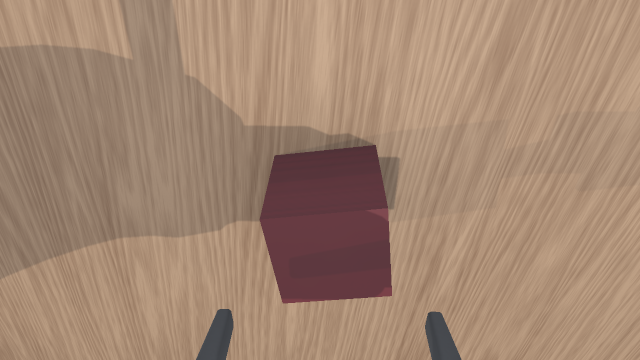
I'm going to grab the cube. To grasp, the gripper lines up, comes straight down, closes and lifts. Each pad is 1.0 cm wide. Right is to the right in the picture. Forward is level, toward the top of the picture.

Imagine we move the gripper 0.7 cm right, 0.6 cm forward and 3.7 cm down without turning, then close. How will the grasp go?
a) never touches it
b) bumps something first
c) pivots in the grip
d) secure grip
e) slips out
d

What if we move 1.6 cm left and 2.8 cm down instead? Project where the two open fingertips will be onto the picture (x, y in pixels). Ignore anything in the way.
(206, 255) and (369, 256)

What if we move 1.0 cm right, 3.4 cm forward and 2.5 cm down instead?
(265, 185) and (457, 186)
